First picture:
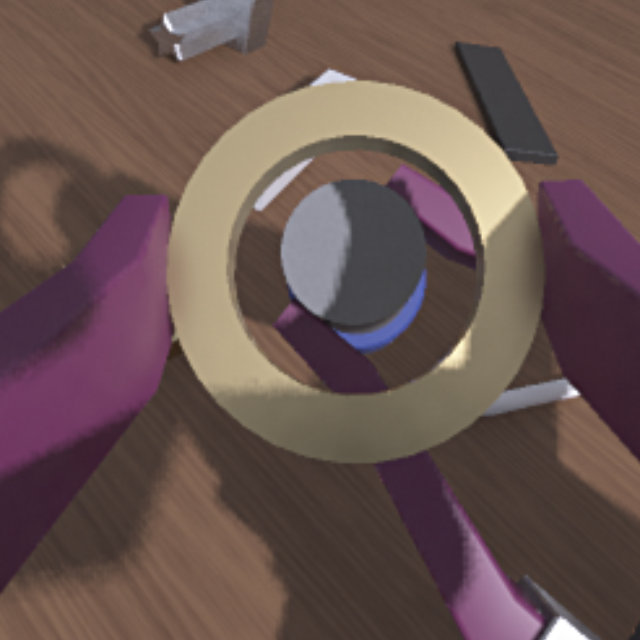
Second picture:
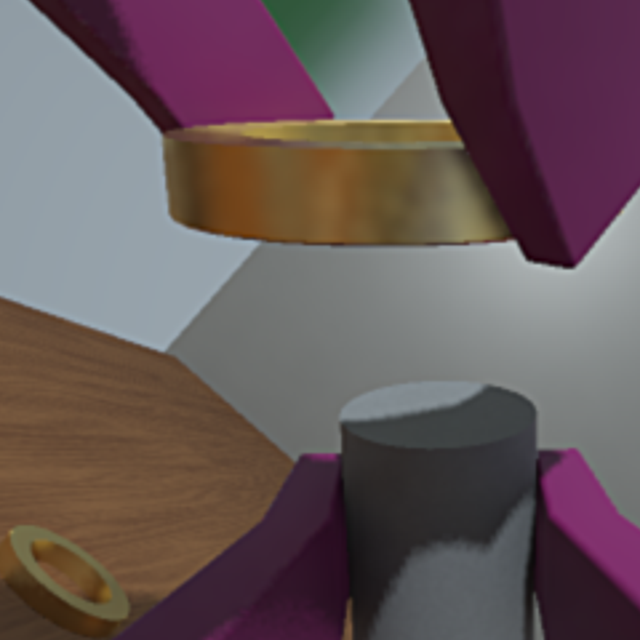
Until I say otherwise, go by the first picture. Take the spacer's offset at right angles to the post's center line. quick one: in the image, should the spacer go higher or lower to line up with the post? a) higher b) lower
a
